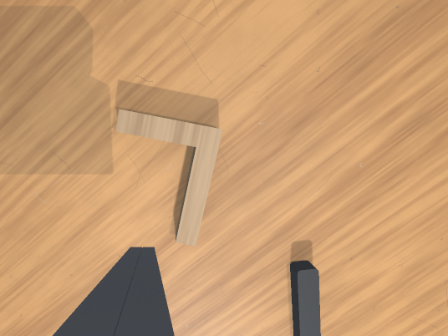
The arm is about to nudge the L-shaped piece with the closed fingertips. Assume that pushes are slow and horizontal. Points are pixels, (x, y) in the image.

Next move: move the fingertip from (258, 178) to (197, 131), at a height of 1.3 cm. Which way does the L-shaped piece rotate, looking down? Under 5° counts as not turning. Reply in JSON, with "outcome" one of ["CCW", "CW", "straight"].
{"outcome": "CCW"}
